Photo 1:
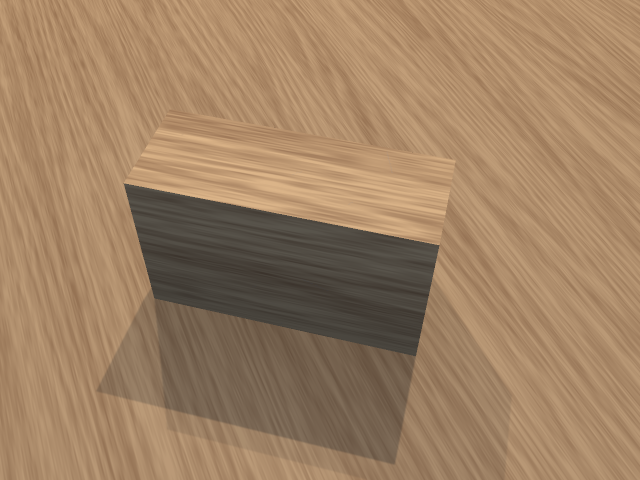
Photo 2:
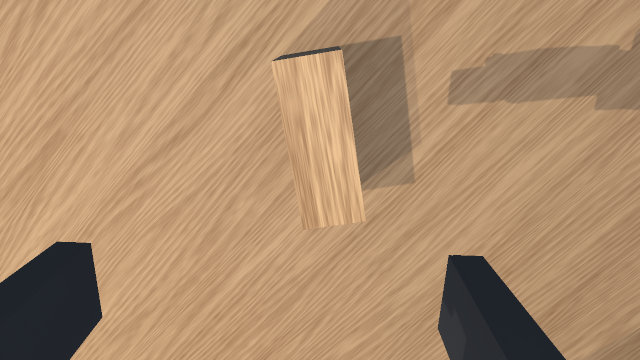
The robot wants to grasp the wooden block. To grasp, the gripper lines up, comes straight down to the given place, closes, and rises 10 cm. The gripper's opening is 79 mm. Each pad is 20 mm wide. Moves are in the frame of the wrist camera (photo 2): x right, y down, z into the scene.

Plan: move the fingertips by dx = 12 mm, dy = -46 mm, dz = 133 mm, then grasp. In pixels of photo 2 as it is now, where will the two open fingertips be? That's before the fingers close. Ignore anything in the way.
[248, 137] and [394, 142]

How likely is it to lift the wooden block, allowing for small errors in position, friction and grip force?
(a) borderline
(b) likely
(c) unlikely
c
